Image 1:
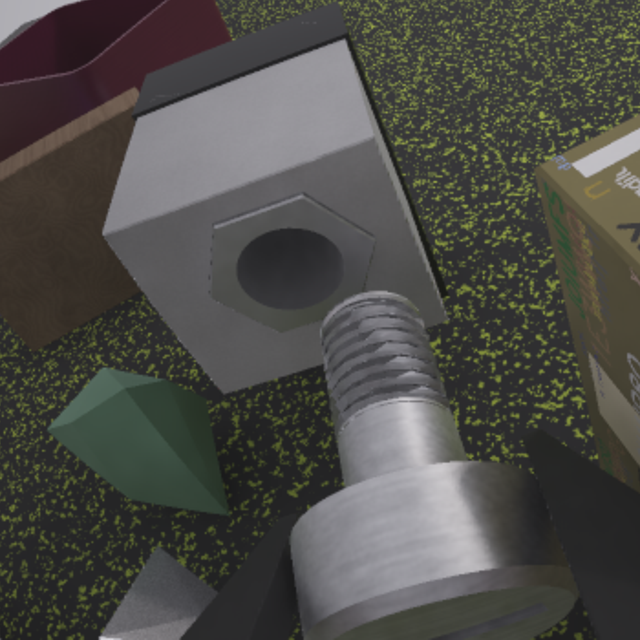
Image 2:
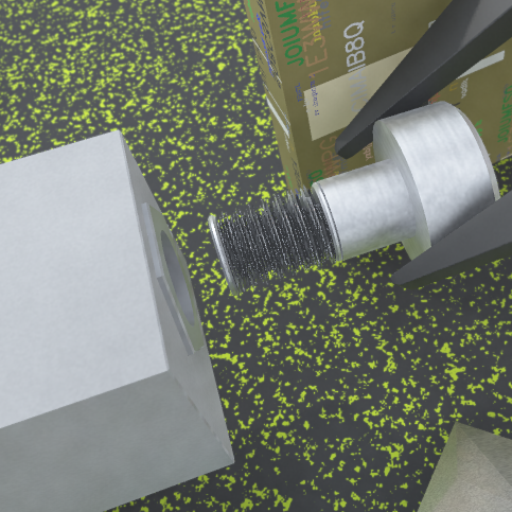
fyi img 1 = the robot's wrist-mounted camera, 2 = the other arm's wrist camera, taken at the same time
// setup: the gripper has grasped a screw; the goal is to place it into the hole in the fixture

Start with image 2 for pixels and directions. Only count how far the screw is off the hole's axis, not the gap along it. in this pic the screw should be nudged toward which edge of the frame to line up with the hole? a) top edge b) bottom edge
b
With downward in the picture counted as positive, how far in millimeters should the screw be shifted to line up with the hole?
+1.6 mm
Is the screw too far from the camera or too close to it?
Too far from the camera, by 16.2 mm.
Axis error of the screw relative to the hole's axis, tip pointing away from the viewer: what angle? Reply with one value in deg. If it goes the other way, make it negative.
0
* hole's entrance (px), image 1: (290,271)
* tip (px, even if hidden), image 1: (370,326)
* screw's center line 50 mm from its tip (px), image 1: (430,565)
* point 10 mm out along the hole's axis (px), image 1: (294,307)
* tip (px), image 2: (220,256)
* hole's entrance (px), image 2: (178,278)
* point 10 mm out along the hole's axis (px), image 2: (225,262)
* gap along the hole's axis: 8.5 mm
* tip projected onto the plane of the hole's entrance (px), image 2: (184,268)
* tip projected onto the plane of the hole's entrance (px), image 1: (363,296)
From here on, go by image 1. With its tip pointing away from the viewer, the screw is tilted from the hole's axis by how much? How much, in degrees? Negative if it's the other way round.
0
